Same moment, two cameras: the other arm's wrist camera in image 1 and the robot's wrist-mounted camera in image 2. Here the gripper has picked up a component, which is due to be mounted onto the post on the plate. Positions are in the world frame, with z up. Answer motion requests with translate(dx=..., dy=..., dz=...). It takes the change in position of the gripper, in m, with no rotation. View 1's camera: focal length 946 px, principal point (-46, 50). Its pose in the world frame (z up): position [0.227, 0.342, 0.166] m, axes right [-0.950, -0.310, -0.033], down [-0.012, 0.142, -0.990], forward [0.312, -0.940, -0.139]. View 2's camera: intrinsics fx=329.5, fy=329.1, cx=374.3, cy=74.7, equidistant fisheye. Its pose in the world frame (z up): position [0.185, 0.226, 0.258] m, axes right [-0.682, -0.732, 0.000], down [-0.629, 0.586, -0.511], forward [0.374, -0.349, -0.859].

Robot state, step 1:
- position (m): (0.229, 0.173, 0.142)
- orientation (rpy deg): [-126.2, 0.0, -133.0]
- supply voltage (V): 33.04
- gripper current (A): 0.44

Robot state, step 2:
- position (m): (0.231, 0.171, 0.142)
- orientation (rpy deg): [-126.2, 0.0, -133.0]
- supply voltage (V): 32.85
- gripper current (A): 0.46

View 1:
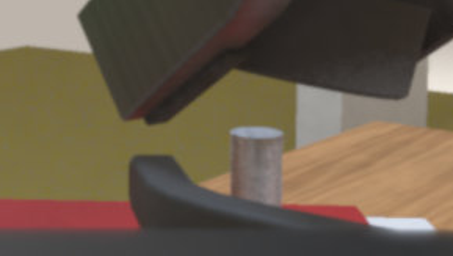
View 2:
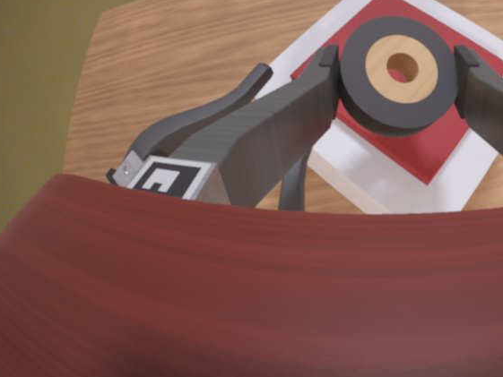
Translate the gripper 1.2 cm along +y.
translate(dx=0.000, dy=0.012, dz=0.000)
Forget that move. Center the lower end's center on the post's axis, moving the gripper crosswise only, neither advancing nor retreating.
translate(dx=0.000, dy=-0.020, dz=0.000)
